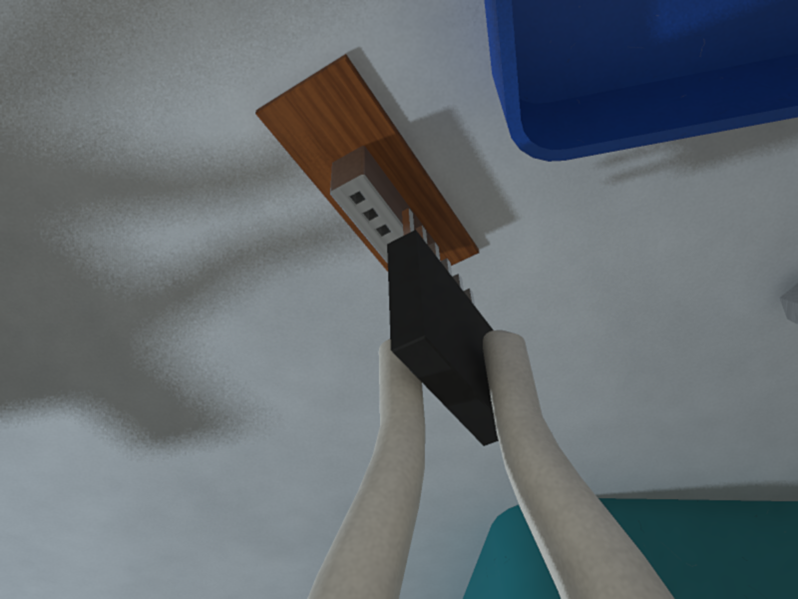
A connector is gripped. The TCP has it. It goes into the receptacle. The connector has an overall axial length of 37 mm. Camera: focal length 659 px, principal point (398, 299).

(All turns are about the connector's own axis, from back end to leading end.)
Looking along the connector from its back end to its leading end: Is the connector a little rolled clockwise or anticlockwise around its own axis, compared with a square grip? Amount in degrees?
30.3 degrees anticlockwise
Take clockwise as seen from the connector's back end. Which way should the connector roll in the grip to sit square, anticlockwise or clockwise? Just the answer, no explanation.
Clockwise
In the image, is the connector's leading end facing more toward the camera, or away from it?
Away
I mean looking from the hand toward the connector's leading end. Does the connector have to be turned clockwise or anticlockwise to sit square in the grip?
Clockwise
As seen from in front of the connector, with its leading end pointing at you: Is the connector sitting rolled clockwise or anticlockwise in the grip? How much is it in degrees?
30.3 degrees clockwise
